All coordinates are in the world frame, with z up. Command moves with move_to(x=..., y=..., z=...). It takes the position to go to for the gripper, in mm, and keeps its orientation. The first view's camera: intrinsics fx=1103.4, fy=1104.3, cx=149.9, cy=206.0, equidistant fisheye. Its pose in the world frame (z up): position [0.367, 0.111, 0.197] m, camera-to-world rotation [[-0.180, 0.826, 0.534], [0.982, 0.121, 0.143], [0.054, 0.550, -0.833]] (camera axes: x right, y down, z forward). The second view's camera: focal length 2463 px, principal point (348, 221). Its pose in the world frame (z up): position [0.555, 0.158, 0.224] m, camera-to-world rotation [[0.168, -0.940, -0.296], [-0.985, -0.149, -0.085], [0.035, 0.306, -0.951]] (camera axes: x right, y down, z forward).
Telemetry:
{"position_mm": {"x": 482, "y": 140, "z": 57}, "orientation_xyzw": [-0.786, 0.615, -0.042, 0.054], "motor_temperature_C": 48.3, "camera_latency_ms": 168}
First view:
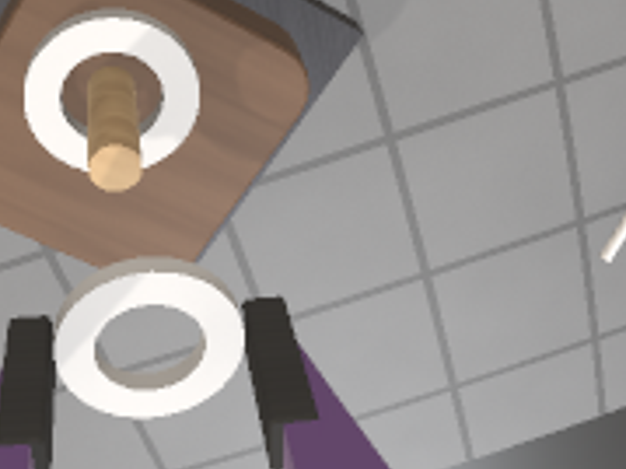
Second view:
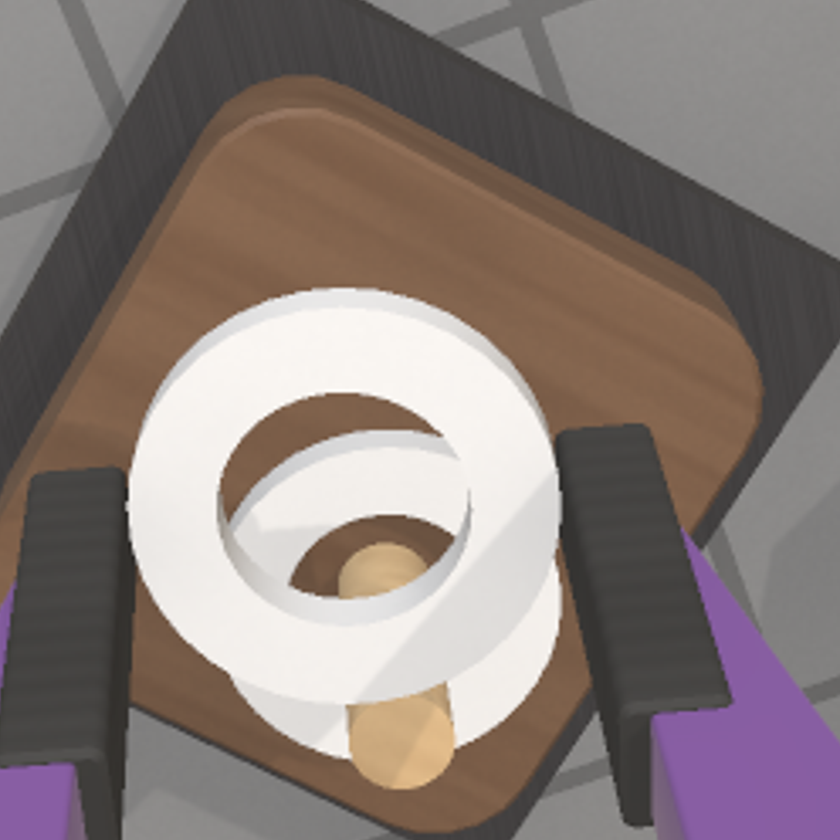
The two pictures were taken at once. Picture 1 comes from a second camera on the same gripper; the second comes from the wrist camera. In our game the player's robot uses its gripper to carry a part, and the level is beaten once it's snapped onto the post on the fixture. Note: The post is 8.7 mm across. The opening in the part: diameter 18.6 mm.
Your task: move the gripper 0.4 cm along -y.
move_to(x=482, y=136, z=57)

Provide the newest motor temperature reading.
48.3 C

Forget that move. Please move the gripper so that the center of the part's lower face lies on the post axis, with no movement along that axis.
move_to(x=457, y=131, z=57)
